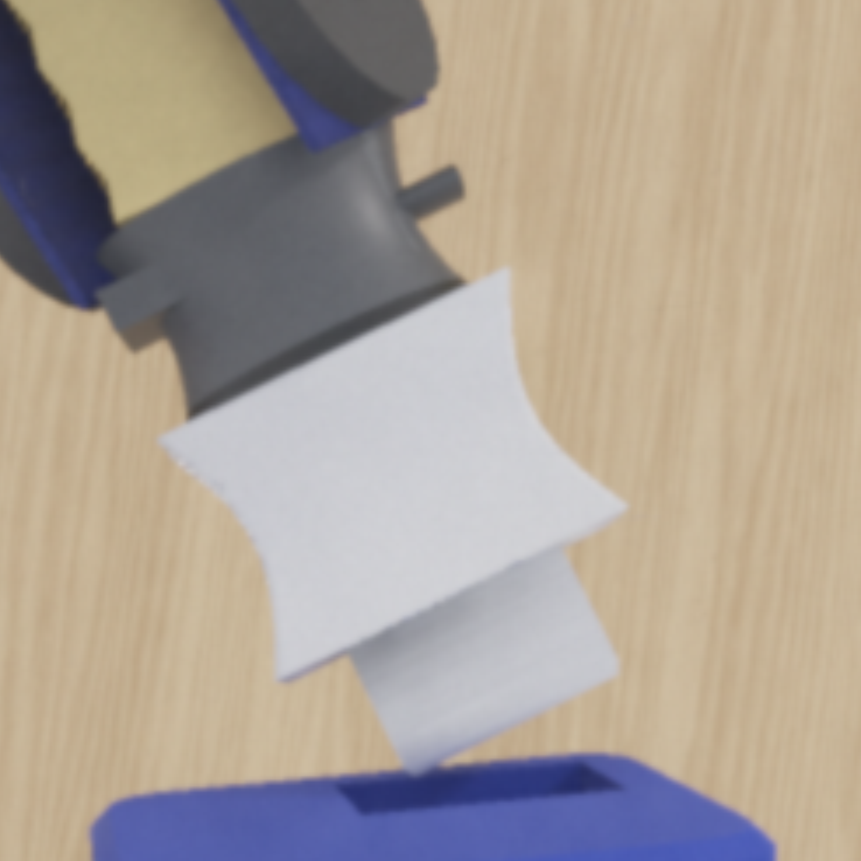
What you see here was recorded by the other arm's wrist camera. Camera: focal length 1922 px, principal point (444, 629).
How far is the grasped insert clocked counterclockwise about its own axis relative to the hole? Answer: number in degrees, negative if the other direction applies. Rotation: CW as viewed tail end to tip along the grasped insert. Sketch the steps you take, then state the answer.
Across its tip, its midline runs from (414, 773) to (610, 675)
Matched to the hole, that would run from (415, 773) to (607, 676)
So it's rolled about 9° clockwise
=> -9
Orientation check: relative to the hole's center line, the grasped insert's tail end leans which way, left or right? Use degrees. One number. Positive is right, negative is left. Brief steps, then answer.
Tip at (512, 724)
50 mm back along its center line: (215, 127)
If it were straight, that would be at (478, 35)
The difference has a component of 272.2 px left
At about 13.62 px/mm, that's 272.2 / 13.62 = 20.0 mm
Its tail end leans asin(20.0 / 50) = 24° that way, so its tip points right
=> -24
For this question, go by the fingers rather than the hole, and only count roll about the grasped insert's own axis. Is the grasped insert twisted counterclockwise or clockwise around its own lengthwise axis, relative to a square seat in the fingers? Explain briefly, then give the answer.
Across its tip, its midline runs from (414, 773) to (610, 675)
Square in the fingers, that would run from (426, 765) to (603, 681)
So it's rolled about 29° counterclockwise
=> Counterclockwise
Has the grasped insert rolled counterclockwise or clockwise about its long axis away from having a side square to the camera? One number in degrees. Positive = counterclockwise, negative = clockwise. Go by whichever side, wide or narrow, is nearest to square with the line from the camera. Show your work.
Across its tip, its midline runs from (414, 773) to (610, 675)
Square to the camera, that would run from (414, 773) to (611, 675)
So it's rolled about 2° counterclockwise
=> 2
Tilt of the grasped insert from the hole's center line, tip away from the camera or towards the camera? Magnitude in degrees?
7° towards
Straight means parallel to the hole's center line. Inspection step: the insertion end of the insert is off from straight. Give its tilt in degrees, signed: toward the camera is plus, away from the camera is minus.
7°
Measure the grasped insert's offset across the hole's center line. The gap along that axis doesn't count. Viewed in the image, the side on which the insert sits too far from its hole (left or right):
Right
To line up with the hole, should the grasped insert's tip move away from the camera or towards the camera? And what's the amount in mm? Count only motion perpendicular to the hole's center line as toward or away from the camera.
3.0 mm towards
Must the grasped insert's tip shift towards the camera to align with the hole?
Yes
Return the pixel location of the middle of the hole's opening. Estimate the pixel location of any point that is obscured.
(477, 786)
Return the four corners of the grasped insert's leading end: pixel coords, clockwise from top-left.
(414, 771), (604, 676), (617, 674), (414, 776)
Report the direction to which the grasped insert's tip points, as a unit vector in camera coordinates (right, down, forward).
[0.45, 0.90, -0.02]
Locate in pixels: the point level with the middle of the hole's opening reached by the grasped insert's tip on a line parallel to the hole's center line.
(515, 777)
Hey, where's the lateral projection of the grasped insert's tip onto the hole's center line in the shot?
(474, 733)
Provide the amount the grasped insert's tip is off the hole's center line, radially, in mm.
4.2
